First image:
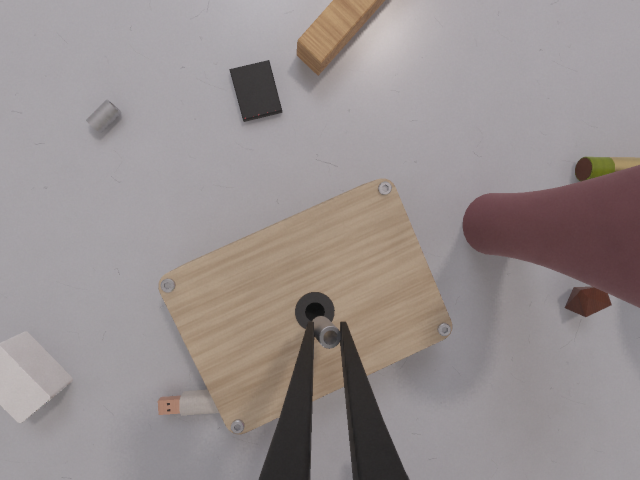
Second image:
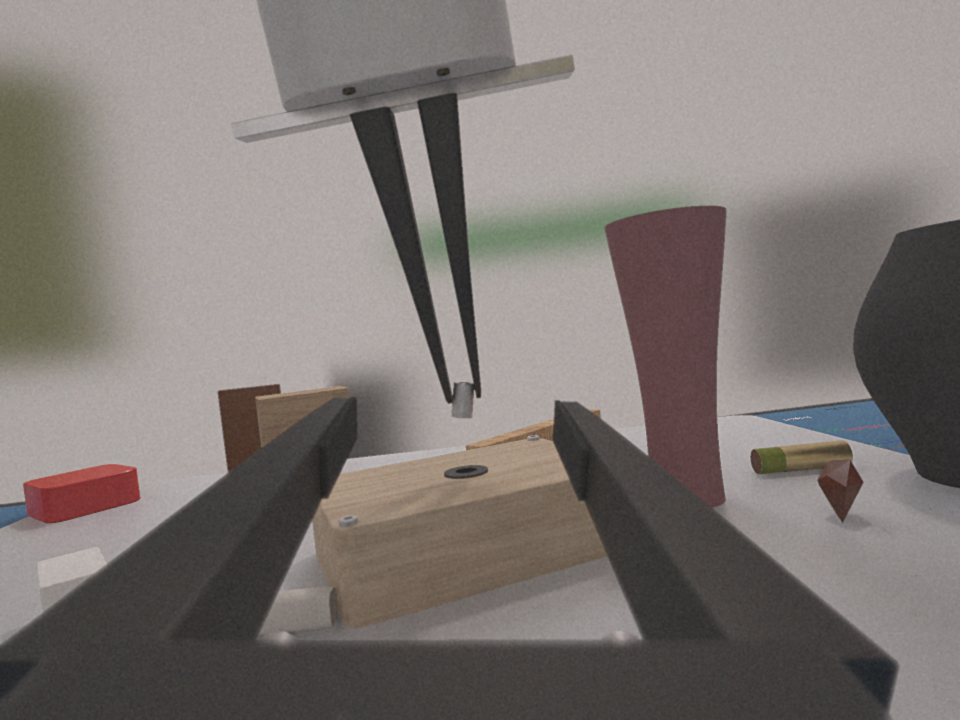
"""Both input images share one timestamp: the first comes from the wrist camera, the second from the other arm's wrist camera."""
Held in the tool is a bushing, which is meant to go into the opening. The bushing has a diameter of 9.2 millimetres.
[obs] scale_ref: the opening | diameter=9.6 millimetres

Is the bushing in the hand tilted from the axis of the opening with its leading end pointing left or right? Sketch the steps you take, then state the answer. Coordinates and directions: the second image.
Leading end at (461, 416)
10 mm back along its center line: (463, 394)
If it were straight, that would be at (459, 394)
The difference has a component of 4.0 px right
At about 2.31 px/mm, that's 4.0 / 2.31 = 1.7 mm
Its back end leans asin(1.7 / 10) = 10° that way, so its leading end points left
Answer: Left

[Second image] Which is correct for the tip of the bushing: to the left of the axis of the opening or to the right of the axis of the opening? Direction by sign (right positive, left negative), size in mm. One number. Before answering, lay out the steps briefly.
Leading end at (461, 416), opening at (466, 470)
Gap along the axis ≈ 23.6 mm
Pushed straight in, it lands at (467, 470)
Its miss has a component of 1.4 px right
Scale that way ≈ 2.29 px/mm
Offset = 1.4 / 2.29 = 0.6 mm
Answer: 0.6
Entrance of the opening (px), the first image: (314, 312)
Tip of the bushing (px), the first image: (320, 326)
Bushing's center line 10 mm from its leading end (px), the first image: (326, 333)
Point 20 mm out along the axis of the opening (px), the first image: (318, 323)
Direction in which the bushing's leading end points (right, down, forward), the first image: [-0.26, -0.08, 0.96]
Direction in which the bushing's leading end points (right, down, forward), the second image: [-0.07, 1.00, 0.06]
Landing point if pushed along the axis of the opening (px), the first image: (316, 312)
